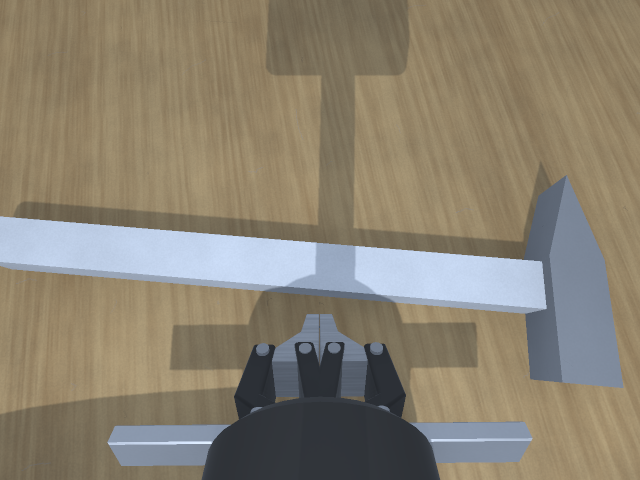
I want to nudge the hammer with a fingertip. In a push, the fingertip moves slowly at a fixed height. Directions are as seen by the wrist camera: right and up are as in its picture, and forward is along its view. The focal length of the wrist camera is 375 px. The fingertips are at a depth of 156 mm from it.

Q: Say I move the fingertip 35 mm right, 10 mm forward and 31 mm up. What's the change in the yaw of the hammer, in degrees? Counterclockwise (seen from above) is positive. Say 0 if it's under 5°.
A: -18

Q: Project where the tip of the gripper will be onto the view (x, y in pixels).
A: (399, 255)
